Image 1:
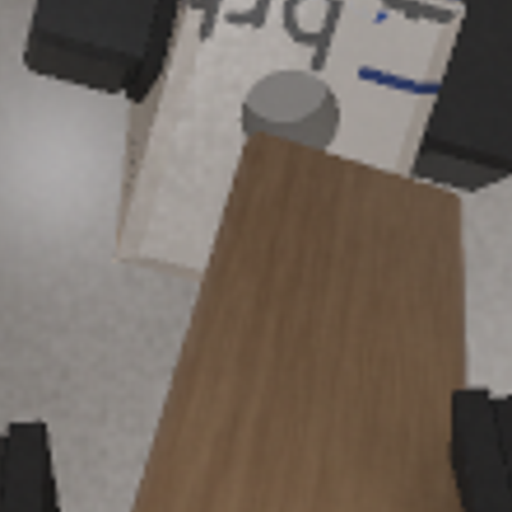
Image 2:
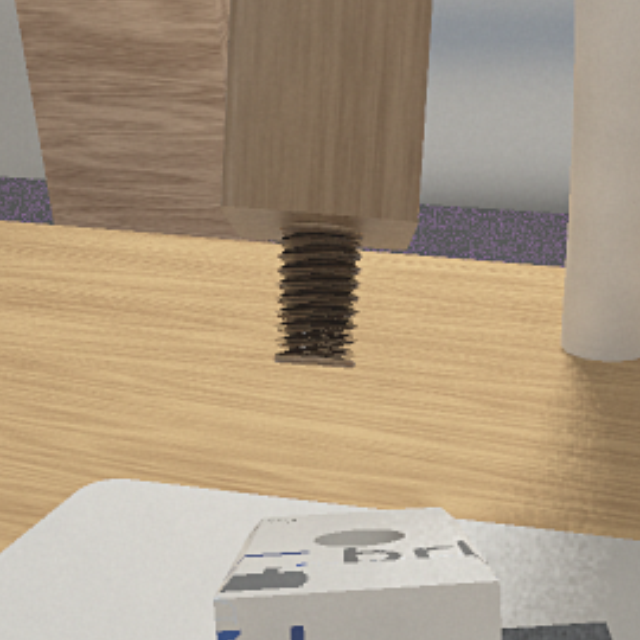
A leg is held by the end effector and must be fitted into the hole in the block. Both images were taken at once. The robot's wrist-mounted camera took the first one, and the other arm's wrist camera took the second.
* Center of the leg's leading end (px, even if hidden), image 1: (333, 207)
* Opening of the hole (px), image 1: (290, 117)
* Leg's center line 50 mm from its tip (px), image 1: (298, 434)
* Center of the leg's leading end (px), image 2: (314, 365)
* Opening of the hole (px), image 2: (359, 537)
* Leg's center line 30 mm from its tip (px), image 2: (329, 97)
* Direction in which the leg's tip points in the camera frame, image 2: [-0.07, 0.99, 0.13]
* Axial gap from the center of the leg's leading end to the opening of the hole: 0.0205 m
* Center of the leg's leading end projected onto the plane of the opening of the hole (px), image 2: (325, 537)
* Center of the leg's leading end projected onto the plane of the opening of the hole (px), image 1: (320, 142)
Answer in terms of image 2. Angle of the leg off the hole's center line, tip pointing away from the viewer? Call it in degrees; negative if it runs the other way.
-2
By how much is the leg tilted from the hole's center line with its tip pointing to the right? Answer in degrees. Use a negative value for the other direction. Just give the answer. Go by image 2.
-7
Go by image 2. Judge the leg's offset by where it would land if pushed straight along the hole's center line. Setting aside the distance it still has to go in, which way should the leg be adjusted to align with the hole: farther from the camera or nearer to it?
Nearer
